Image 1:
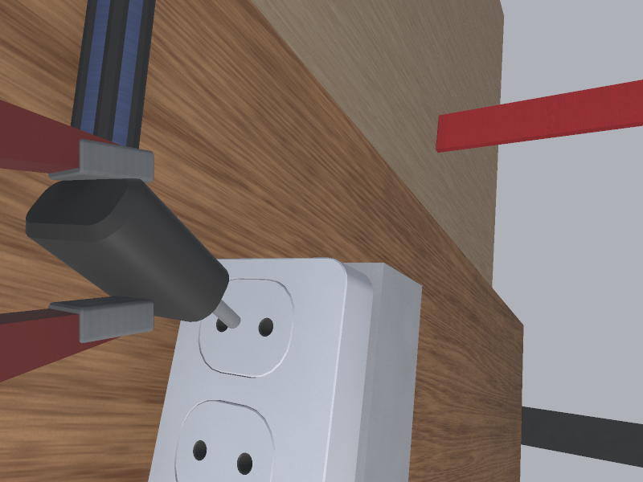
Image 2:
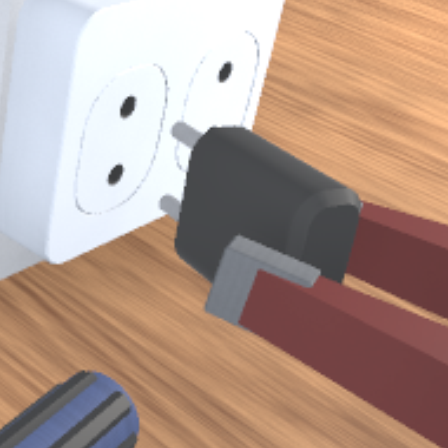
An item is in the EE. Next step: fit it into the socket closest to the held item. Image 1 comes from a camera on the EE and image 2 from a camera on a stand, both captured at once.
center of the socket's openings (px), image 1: (243, 325)
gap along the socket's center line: 15.7 mm
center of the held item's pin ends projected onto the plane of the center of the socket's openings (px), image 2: (122, 141)
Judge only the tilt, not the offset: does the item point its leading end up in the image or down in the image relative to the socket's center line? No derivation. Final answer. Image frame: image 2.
up
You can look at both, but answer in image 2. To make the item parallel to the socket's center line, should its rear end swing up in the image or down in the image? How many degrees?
up, 5°
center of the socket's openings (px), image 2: (121, 141)
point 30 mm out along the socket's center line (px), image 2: (218, 190)
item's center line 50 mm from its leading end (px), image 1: (93, 217)
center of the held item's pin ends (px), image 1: (210, 318)
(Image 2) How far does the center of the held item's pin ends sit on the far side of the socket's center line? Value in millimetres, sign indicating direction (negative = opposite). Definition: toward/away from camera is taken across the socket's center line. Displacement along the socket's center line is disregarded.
0.1
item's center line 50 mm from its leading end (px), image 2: (304, 258)
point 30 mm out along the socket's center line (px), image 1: (174, 310)
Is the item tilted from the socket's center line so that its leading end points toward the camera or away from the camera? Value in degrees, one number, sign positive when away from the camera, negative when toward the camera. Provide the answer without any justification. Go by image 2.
20
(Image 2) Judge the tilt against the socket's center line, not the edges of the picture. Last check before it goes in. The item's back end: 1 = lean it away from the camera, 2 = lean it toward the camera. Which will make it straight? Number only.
1
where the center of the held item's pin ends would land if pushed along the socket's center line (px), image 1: (243, 325)
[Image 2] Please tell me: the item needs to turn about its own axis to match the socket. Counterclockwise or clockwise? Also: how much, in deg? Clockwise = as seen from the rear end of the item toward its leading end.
counterclockwise, 2°
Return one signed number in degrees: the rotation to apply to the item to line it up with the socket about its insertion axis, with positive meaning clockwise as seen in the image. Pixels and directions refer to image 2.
-2
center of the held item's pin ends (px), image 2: (171, 165)
